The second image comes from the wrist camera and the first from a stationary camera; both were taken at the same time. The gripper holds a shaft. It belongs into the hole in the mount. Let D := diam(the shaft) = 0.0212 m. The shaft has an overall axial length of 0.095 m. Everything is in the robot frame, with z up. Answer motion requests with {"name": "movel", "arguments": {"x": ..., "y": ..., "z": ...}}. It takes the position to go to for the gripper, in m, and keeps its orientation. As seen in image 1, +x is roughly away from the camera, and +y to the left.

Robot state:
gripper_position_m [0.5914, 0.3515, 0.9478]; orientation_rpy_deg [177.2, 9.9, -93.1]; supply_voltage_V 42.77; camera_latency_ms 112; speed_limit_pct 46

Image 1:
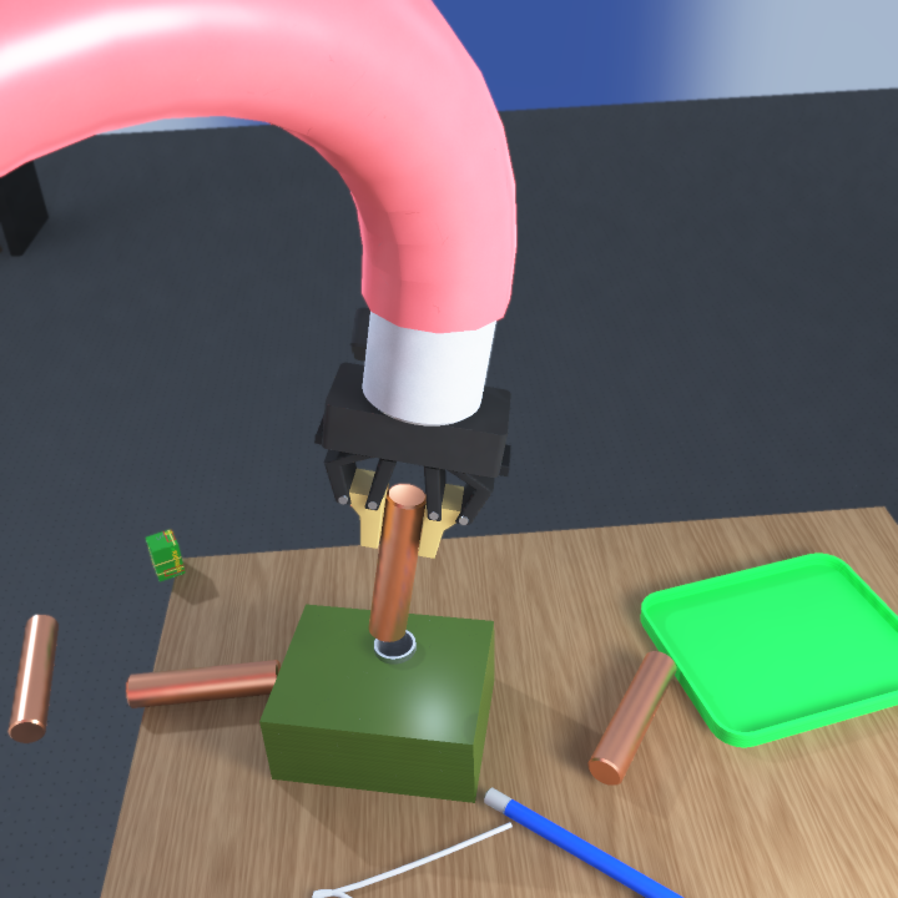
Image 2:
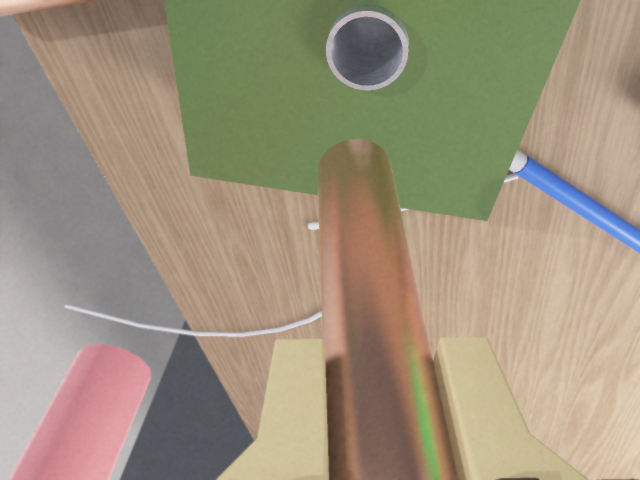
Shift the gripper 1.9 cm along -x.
{"name": "movel", "arguments": {"x": 0.5724, "y": 0.3515, "z": 0.9478}}
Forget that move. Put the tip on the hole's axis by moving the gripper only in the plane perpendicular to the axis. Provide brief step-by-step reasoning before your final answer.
Now at [0.5914, 0.3515, 0.9478]
Move by [0.0201, -0.0004, 0.0000]
x: 0.5914 + 0.0201 = 0.6115
y: 0.3515 - 0.0004 = 0.3511
z: 0.9478 + 0.0000 = 0.9478
Answer: {"name": "movel", "arguments": {"x": 0.6115, "y": 0.3511, "z": 0.9478}}
